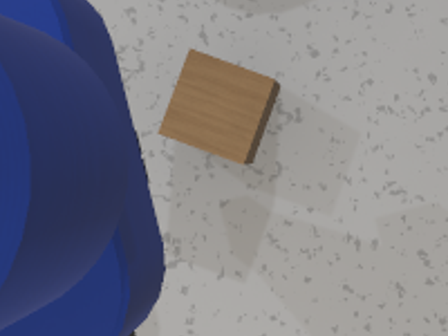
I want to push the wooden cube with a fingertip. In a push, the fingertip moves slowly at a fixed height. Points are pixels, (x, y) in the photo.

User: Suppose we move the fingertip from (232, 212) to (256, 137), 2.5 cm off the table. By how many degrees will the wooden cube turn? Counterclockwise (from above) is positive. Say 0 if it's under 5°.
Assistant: 40
